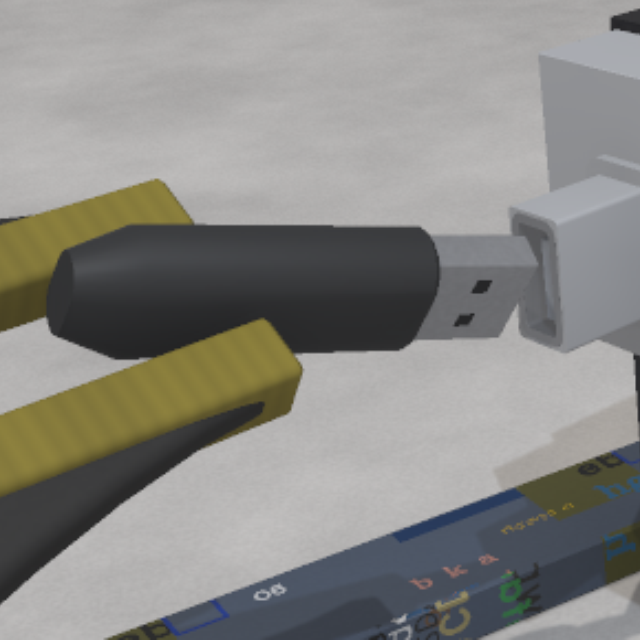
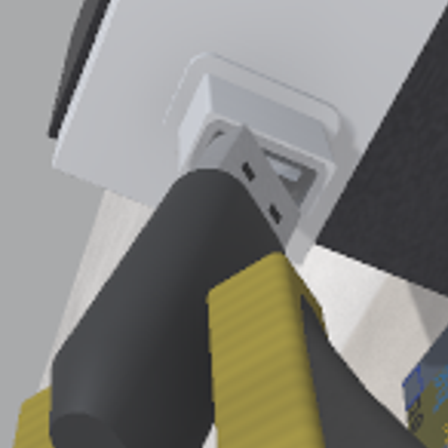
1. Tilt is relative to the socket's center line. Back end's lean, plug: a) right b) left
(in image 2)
b

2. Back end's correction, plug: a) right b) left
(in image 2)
a

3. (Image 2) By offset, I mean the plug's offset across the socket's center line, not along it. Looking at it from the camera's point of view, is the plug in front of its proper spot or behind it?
front

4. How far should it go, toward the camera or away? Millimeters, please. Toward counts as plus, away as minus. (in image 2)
-0.9 mm

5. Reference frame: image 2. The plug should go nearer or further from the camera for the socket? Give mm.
Further, 0.9 mm.

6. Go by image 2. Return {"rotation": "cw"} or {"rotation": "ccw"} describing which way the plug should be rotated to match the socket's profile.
{"rotation": "ccw"}
